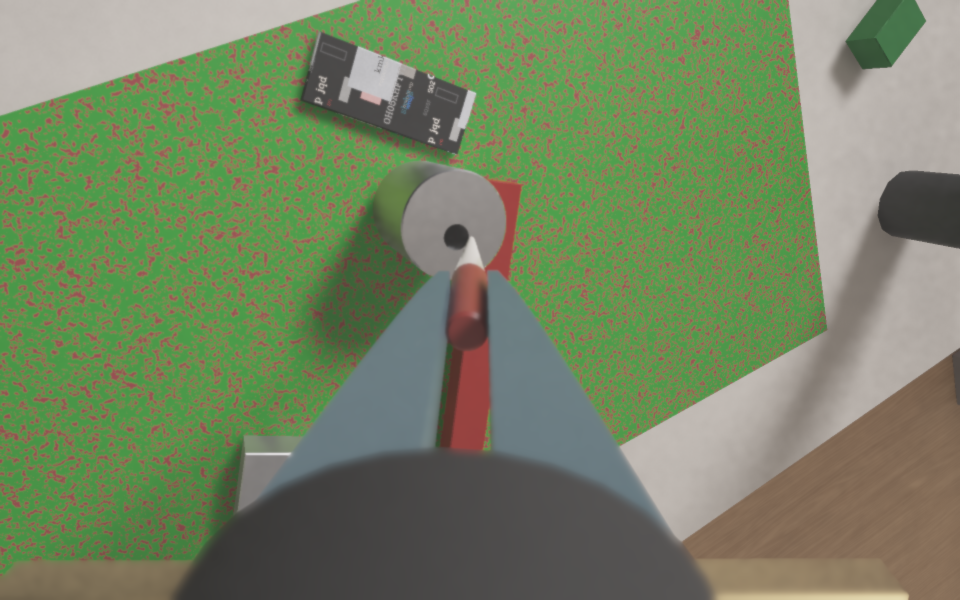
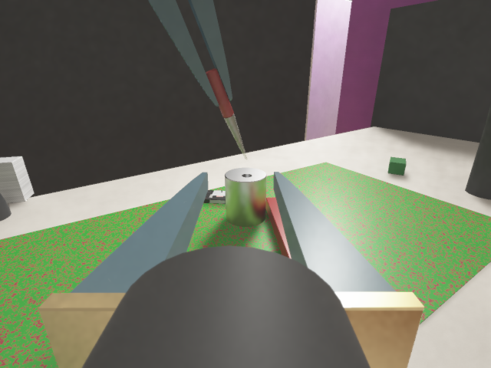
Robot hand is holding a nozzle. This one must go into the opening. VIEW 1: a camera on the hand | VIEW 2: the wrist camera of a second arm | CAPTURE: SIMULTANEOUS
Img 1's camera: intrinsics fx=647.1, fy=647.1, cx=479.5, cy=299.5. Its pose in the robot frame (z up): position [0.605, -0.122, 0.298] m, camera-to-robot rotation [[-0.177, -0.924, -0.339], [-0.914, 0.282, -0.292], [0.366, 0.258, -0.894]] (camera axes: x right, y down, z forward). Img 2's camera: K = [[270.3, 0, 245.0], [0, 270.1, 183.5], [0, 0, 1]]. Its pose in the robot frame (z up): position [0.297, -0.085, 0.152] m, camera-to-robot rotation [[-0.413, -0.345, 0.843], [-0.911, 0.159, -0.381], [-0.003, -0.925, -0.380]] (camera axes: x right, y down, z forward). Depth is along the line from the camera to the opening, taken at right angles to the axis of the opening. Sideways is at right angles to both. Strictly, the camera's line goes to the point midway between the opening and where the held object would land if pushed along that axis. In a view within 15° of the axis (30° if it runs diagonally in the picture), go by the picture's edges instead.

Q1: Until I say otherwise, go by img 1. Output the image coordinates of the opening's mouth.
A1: x=456, y=237
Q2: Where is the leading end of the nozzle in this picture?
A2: x=471, y=239
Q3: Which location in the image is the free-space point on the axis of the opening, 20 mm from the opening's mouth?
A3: x=473, y=246
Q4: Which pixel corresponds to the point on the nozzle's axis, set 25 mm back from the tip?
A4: x=470, y=257
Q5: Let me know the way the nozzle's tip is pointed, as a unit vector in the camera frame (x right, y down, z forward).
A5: [0.00, -0.34, 0.94]
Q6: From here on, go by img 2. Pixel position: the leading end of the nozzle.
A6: x=246, y=159
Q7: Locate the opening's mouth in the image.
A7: x=246, y=175
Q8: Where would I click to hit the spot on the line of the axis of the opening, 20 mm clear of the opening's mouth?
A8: x=246, y=157
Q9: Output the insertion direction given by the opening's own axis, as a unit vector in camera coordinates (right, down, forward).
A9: [0.00, 0.93, 0.38]
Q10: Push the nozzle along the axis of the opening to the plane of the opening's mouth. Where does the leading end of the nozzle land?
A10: x=246, y=174
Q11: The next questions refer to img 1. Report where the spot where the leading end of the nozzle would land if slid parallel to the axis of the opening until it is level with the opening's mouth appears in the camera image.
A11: x=456, y=231
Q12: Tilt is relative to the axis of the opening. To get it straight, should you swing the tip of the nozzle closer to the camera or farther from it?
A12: closer
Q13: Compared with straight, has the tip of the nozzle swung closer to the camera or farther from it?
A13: farther
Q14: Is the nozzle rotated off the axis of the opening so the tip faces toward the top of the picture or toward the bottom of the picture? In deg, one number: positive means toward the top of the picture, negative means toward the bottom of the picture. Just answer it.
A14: 14
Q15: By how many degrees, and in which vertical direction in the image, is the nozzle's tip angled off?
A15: 14° up
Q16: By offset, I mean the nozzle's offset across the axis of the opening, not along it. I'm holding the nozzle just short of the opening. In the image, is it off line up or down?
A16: up
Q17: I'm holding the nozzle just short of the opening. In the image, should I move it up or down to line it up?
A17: down
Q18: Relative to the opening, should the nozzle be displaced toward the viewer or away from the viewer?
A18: Away from the viewer
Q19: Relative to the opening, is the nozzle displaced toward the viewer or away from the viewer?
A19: Toward the viewer
